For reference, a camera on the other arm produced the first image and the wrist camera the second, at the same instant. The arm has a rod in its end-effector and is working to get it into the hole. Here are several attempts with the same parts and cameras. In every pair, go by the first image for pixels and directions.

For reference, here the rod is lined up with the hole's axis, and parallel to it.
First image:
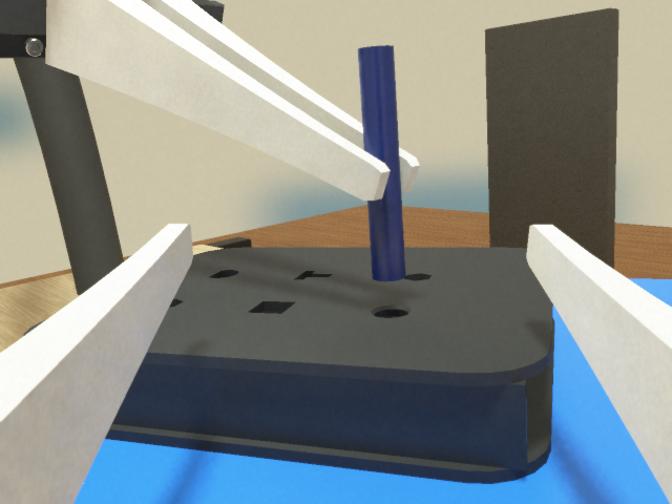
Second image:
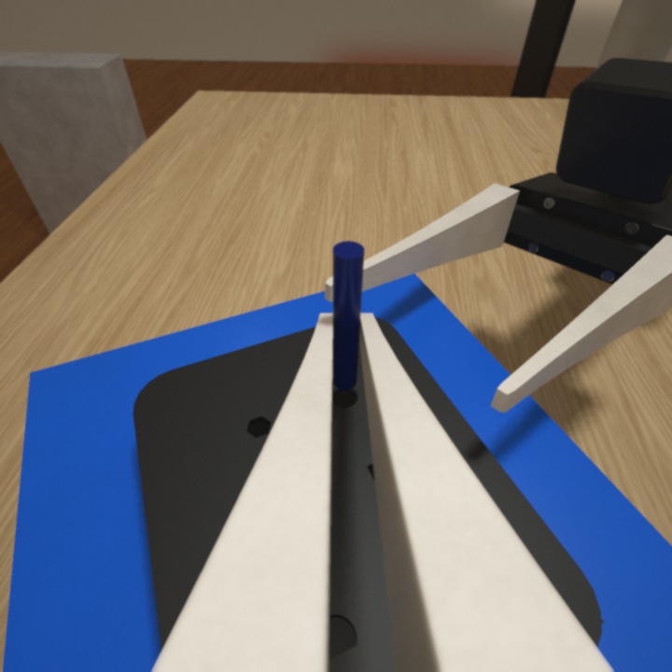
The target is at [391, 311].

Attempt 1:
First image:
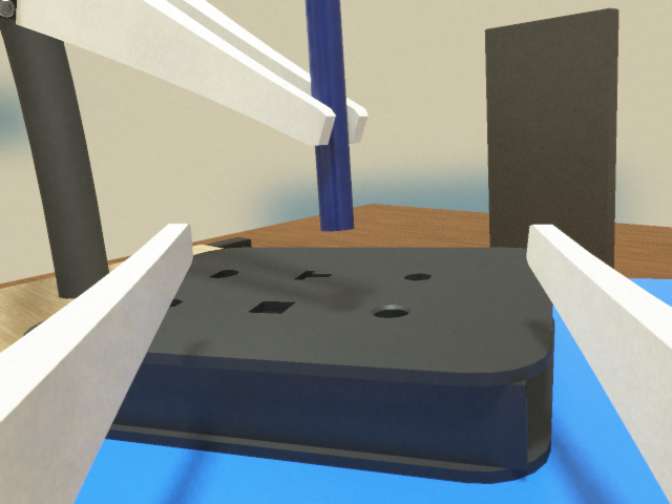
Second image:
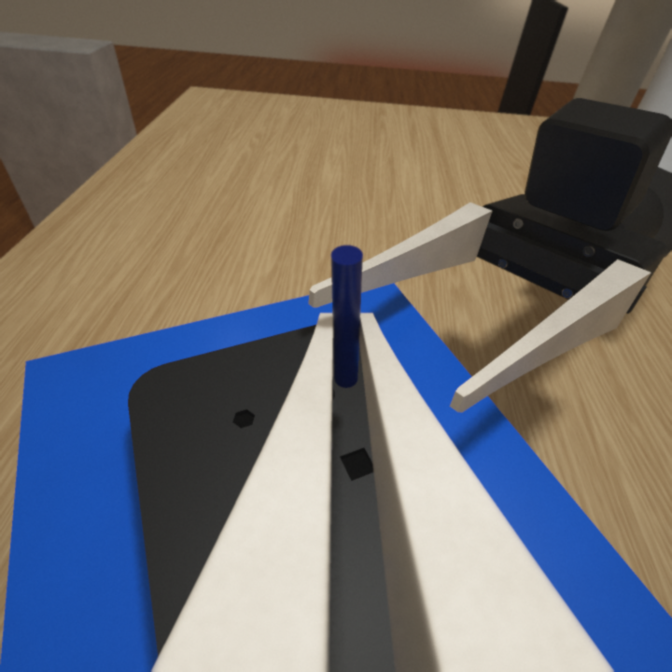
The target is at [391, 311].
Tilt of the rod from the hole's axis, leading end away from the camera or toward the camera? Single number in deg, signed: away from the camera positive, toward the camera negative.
-5
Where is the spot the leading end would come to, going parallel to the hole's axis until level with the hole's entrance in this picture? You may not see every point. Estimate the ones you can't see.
[343, 314]

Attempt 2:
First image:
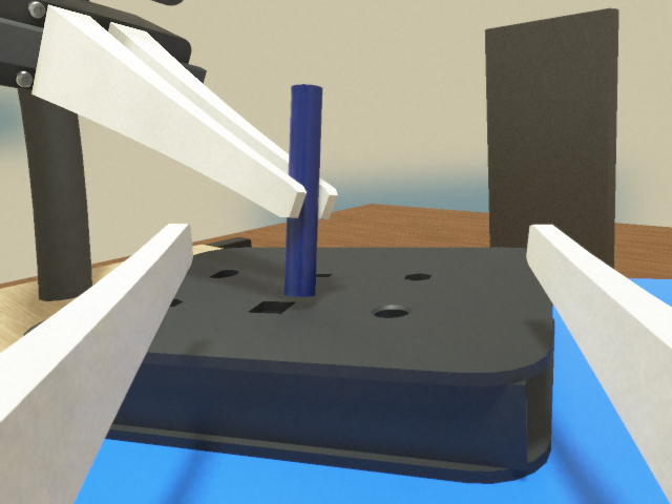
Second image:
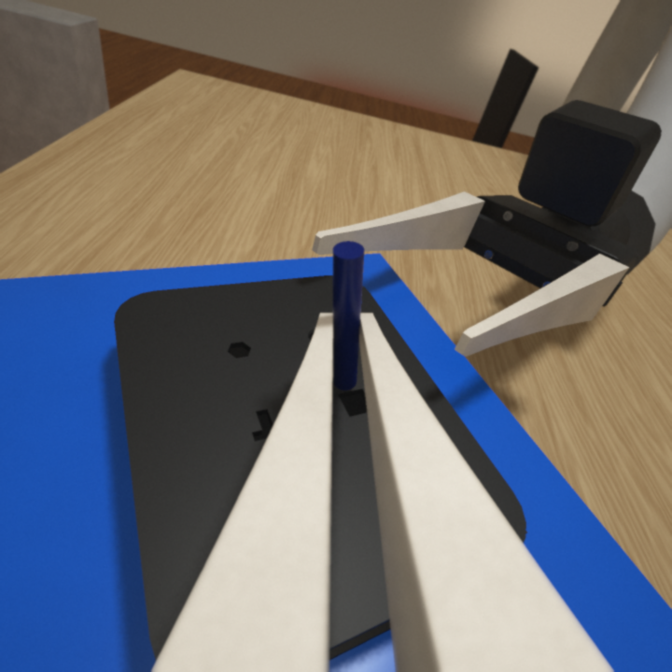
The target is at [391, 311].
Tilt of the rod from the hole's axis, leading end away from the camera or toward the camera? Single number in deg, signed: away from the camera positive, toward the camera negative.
-10
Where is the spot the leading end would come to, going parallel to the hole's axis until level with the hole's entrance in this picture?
[300, 306]

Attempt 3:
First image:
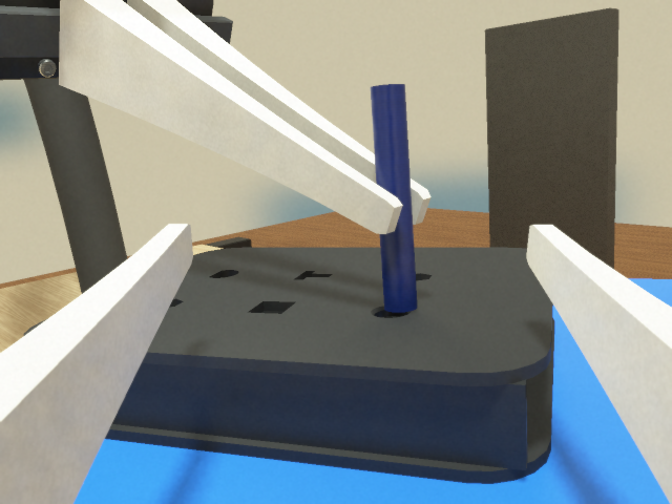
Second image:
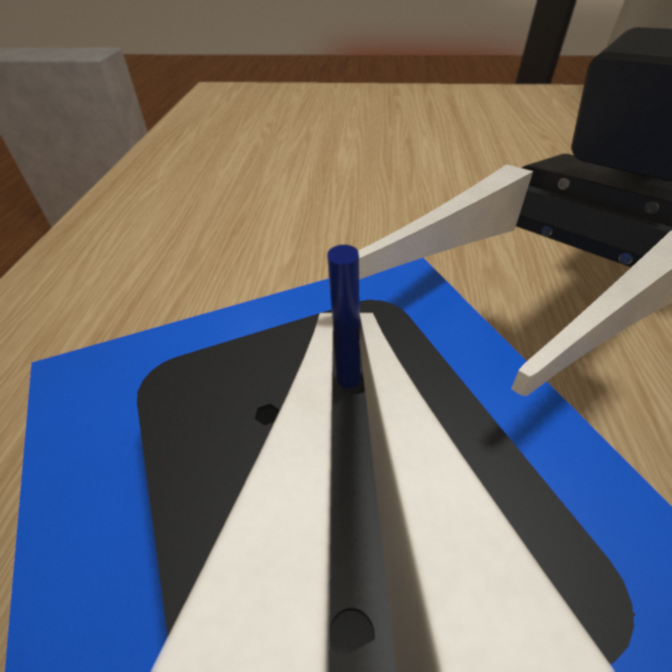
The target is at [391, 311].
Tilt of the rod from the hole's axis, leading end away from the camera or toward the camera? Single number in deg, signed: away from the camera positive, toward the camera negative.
-3
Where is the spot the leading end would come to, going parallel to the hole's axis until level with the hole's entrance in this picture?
[400, 309]

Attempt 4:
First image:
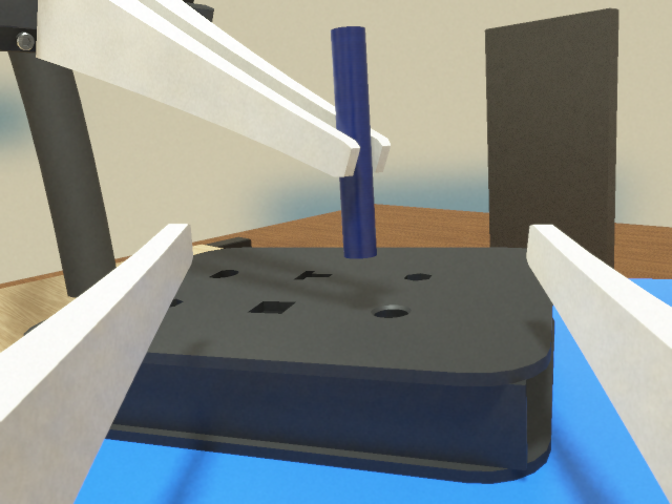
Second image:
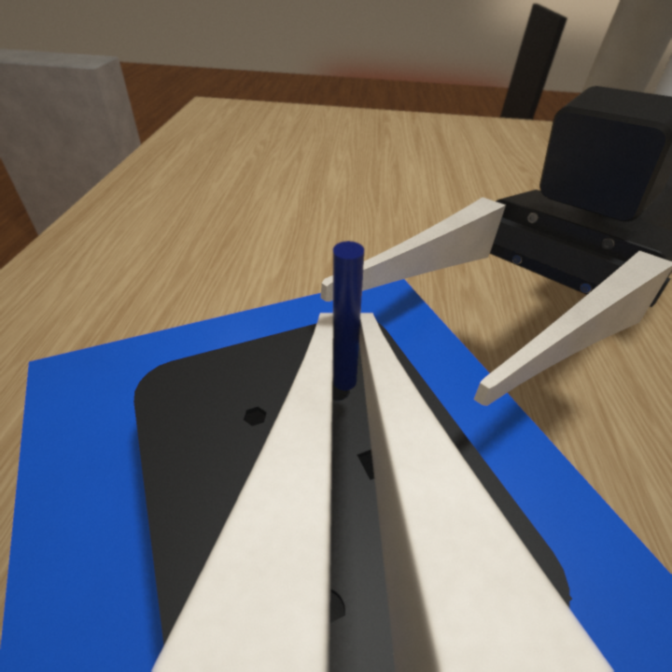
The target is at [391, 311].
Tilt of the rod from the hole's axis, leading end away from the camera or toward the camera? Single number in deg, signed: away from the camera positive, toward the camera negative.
-3
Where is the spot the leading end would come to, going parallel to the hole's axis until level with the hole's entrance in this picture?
[364, 309]
